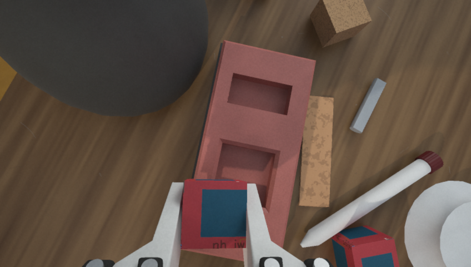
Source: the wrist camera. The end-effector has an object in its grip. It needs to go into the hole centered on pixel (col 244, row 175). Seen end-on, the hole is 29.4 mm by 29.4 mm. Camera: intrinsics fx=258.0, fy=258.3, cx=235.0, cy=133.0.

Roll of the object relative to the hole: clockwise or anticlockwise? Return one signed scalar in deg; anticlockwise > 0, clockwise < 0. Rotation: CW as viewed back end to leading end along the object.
10

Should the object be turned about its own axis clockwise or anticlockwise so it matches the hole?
clockwise

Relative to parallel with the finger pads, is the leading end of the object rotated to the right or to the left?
left

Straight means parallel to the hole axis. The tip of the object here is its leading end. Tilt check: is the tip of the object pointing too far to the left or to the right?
left

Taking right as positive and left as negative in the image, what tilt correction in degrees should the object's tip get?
4°

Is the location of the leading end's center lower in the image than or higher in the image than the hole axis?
lower

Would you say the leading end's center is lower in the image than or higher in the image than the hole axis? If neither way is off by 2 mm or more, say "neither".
lower

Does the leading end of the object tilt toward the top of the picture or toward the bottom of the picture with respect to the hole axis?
down
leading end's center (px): (212, 205)
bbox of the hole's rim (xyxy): [211, 142, 276, 208]
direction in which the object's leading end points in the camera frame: [-0.13, 0.14, 0.98]
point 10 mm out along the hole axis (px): (246, 177)
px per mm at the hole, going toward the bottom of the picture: 1.9

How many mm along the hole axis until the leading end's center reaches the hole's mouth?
Can't tell exactly when looking along the axis: roughly 3 to 18 mm. A side view would settle it.
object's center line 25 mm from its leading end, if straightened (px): (210, 217)
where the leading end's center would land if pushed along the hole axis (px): (212, 201)
